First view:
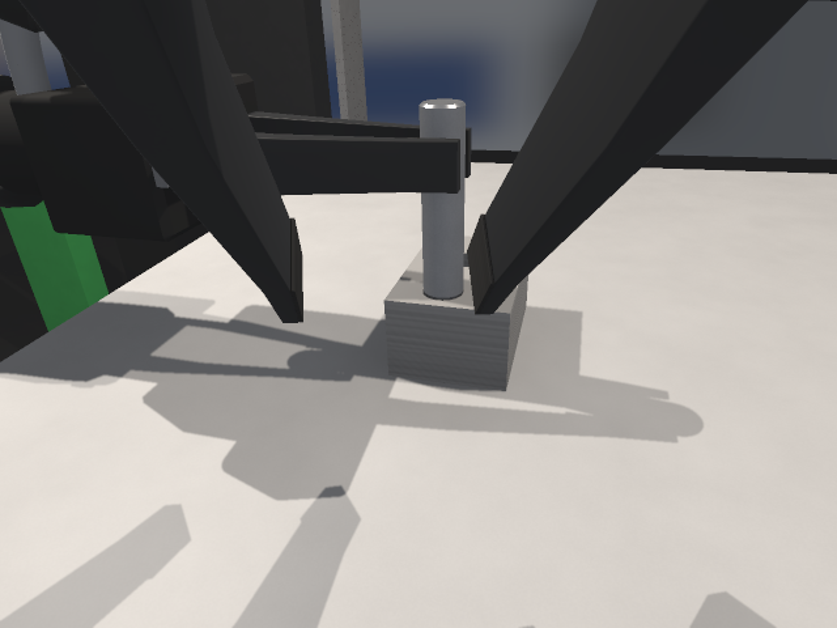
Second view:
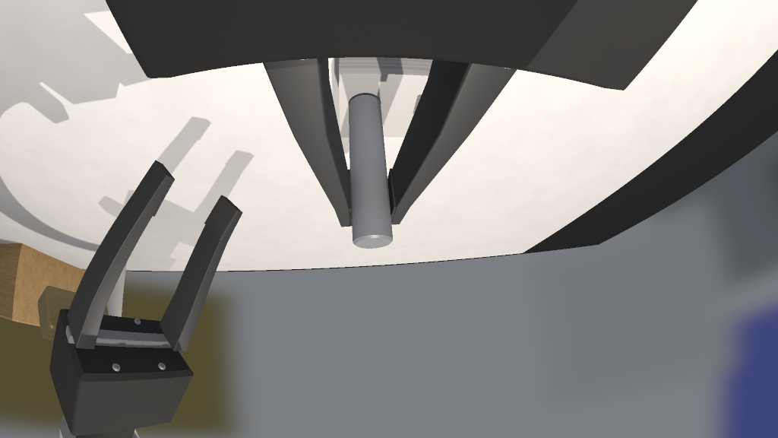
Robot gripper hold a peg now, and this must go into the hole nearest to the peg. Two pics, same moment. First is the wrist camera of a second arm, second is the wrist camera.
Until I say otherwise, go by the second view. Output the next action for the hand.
It's lined up and straight, so push it straight in.
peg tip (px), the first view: (443, 290)
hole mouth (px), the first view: (443, 291)
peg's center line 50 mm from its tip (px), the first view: (442, 181)
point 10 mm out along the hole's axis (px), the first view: (442, 271)
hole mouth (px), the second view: (364, 104)
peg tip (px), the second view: (364, 104)
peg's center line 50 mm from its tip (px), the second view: (369, 181)
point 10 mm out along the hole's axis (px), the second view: (365, 117)
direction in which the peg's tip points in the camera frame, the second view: [-0.08, -0.93, 0.36]
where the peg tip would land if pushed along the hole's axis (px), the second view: (364, 104)
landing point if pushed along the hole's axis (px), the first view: (443, 291)
